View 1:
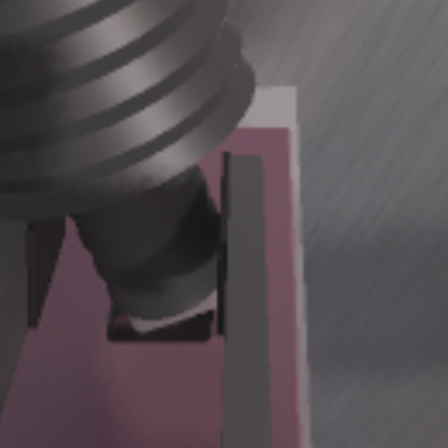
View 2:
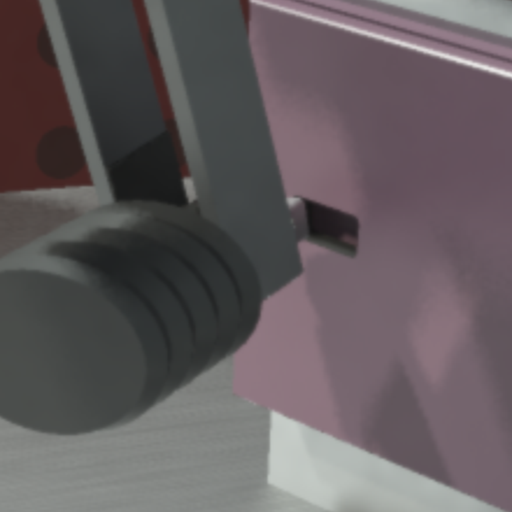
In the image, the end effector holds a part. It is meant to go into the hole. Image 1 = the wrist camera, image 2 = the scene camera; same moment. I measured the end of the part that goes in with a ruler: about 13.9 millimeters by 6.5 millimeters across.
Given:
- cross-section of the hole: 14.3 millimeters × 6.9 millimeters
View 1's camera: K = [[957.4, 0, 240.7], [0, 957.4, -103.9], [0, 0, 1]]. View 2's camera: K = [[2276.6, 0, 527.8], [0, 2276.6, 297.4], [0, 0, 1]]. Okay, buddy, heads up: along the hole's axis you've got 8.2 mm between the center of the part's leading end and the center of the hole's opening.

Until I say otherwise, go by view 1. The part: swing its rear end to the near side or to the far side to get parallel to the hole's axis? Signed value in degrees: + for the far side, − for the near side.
-6
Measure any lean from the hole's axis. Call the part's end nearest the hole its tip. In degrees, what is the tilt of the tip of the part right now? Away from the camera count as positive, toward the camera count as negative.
-6°
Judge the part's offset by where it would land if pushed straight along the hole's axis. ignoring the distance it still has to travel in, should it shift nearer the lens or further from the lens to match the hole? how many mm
further from the lens, 2.7 mm
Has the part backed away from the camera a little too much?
No
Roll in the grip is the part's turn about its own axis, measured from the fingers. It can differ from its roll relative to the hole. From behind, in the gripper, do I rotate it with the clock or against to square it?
with
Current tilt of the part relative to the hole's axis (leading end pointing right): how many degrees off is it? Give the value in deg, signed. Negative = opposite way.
+13
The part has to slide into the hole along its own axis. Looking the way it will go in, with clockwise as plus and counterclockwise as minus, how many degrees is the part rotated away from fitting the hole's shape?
-12°
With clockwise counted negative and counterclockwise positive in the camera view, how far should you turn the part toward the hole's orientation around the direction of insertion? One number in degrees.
-12°
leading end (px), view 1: (184, 297)
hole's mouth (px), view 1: (160, 318)
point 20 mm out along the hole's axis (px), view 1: (149, 226)
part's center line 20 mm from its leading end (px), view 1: (136, 191)
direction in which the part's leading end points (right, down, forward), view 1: [0.26, 0.83, 0.49]
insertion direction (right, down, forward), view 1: [0.02, 0.83, 0.56]
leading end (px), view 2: (269, 217)
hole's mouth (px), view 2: (324, 226)
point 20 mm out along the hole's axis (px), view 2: (231, 252)
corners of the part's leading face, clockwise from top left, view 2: (230, 197), (303, 197), (309, 236), (237, 235)
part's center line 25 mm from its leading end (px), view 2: (179, 271)
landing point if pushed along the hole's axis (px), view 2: (307, 207)
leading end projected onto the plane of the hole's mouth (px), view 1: (188, 333)
